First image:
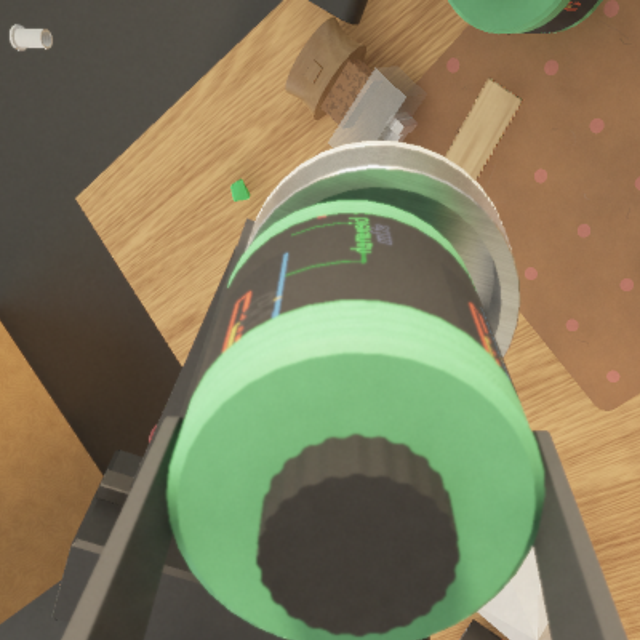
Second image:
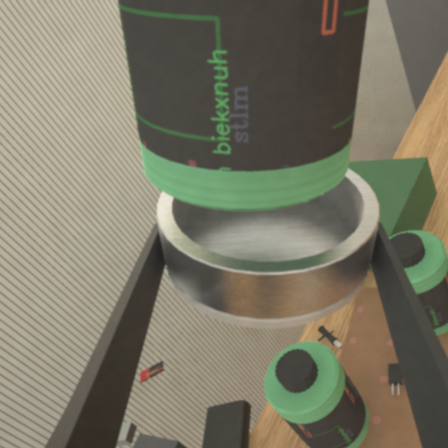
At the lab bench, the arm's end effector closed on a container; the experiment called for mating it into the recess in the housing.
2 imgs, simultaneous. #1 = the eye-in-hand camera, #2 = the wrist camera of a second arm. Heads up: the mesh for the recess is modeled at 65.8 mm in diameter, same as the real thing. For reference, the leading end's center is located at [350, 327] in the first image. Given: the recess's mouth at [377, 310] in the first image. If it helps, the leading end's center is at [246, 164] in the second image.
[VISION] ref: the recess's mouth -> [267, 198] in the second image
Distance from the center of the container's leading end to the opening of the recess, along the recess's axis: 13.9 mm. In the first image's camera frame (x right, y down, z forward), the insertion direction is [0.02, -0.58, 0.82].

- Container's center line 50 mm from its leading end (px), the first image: [353, 421]
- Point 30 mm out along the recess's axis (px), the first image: [377, 364]
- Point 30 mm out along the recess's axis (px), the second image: [268, 115]
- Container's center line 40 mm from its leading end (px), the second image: [245, 29]
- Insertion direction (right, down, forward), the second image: [0.00, 0.79, 0.61]
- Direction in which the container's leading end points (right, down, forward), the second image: [-0.01, 0.83, 0.55]
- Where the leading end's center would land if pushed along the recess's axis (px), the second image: [247, 200]
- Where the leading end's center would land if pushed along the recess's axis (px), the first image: [352, 304]

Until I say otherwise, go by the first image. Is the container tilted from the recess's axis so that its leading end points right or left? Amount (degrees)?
Left, 2°

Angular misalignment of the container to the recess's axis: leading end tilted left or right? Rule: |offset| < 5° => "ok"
ok

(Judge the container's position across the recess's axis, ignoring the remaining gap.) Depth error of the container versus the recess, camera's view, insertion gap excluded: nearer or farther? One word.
nearer

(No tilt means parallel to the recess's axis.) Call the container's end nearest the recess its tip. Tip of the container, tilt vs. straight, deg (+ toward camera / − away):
-4°

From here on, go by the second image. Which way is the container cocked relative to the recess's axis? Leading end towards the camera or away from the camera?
Towards

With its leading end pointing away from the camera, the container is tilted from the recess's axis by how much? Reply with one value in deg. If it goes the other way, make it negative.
-4
